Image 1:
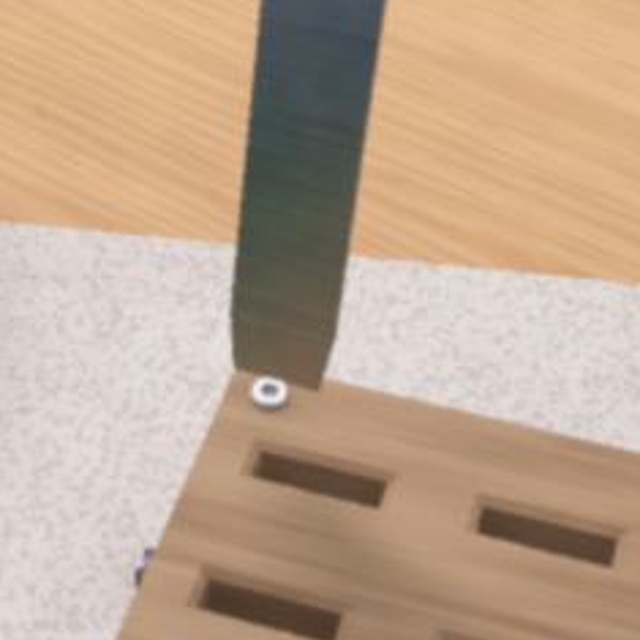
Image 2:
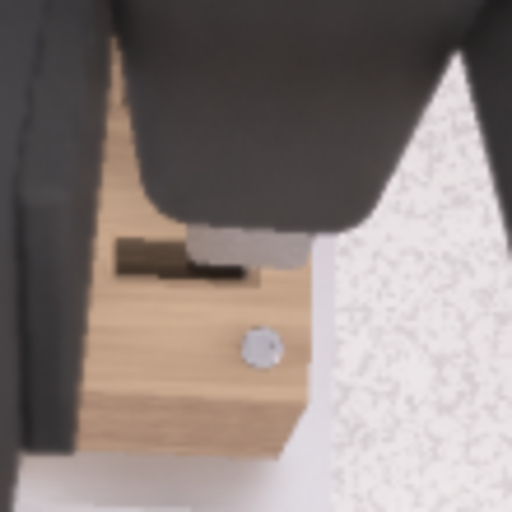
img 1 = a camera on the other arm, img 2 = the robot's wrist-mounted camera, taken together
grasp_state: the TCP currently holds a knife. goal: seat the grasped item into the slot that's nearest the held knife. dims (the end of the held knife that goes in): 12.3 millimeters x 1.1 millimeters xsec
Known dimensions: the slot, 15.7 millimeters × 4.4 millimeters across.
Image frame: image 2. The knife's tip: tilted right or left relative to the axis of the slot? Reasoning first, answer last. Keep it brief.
Tip at (245, 264)
50 mm back along its center line: (256, 194)
If it were straight, that would be at (277, 144)
The difference has a component of 21.8 px left
At about 11.55 px/mm, that's 21.8 / 11.55 = 1.9 mm
Its back end leans asin(1.9 / 50) = 2° that way, so its tip points right
Final answer: right

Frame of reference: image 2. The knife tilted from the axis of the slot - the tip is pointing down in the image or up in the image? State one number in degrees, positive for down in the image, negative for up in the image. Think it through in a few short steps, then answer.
Tip at (245, 264)
50 mm back along its center line: (256, 194)
If it were straight, that would be at (277, 144)
The difference has a component of 49.3 px down in the image
At about 11.28 px/mm, that's 49.3 / 11.28 = 4.4 mm
Its back end leans asin(4.4 / 50) = 5° that way, so its tip points up in the image
Final answer: -5

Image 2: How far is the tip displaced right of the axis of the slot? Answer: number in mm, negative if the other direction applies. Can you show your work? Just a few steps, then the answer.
Tip at (245, 264), slot at (183, 258)
Gap along the axis ≈ 11.2 mm
Pushed straight in, it lands at (240, 284)
Its miss has a component of 56.1 px right
Scale that way ≈ 8.89 px/mm
Offset = 56.1 / 8.89 = 6.3 mm
Final answer: 6.3

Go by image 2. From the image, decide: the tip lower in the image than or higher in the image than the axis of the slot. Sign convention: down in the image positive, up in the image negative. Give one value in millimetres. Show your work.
Tip at (245, 264), slot at (183, 258)
Gap along the axis ≈ 11.2 mm
Pushed straight in, it lands at (240, 284)
Its miss has a component of 26.5 px down in the image
Scale that way ≈ 8.82 px/mm
Offset = 26.5 / 8.82 = 3.0 mm
Final answer: 3.0

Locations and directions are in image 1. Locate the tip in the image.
(276, 378)

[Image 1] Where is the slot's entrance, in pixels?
(319, 474)

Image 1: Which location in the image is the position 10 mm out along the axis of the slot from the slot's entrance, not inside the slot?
(323, 415)

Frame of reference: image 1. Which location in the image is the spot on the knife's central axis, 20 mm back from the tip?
(293, 238)

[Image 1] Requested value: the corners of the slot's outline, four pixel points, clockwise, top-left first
(260, 444), (389, 476), (379, 504), (249, 471)

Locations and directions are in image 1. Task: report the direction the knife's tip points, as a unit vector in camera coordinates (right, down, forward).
[-0.05, 0.76, 0.65]

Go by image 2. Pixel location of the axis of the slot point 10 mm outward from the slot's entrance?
(186, 238)

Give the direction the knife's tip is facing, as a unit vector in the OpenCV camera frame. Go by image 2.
[0.03, 0.27, 0.96]

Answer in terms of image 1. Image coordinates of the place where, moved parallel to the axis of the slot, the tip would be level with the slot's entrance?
(272, 444)

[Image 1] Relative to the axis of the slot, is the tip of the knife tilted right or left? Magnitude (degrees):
3 degrees left

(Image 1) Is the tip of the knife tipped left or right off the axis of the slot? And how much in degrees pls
3 degrees left

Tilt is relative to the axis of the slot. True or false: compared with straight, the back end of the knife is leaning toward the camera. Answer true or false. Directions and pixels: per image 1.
false
